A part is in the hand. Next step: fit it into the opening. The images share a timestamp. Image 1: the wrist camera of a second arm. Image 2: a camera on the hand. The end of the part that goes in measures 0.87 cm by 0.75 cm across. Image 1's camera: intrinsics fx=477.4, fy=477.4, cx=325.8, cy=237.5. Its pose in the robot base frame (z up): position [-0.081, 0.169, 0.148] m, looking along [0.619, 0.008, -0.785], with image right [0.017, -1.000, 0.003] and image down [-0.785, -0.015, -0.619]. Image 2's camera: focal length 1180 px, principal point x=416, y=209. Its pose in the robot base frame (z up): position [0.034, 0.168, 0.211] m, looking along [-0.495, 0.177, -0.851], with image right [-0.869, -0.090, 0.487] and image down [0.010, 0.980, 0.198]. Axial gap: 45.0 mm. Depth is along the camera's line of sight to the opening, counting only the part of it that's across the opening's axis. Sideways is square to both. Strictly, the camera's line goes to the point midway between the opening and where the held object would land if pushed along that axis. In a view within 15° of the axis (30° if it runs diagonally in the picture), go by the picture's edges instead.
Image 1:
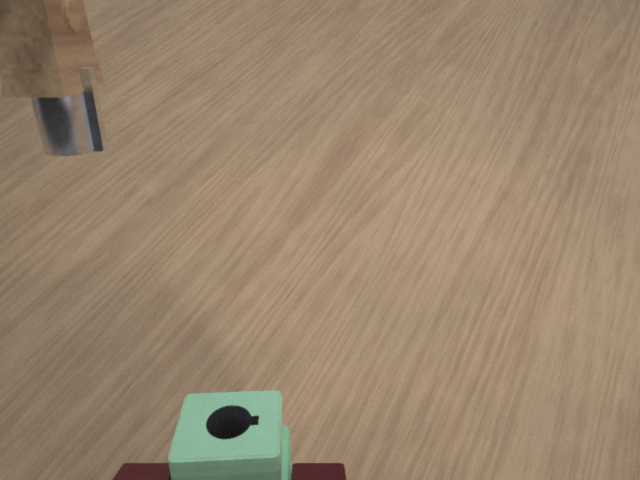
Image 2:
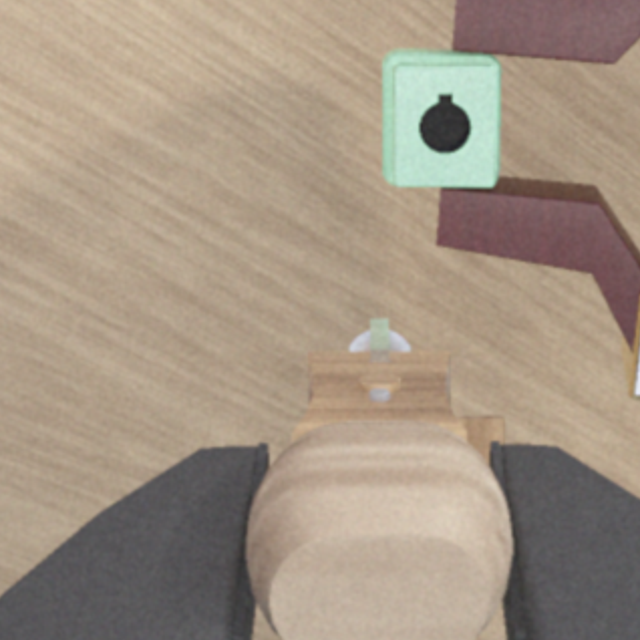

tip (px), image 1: x=71, y=150
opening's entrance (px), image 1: x=229, y=421
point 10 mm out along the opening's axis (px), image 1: x=224, y=375
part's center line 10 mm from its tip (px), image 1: x=56, y=79
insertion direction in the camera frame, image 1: [-0.01, 0.91, 0.41]
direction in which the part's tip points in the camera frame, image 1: [-0.01, 0.91, 0.41]
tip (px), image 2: x=379, y=360
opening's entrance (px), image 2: x=445, y=127
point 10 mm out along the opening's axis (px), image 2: x=449, y=136
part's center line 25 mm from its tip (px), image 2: x=379, y=445
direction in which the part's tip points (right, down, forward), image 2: [-0.03, -0.18, 0.98]
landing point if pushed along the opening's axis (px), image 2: x=379, y=267
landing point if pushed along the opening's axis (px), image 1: x=121, y=388
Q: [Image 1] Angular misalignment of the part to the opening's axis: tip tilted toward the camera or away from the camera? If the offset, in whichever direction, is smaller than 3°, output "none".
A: none
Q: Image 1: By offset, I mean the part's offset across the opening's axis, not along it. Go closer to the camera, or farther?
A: Closer.
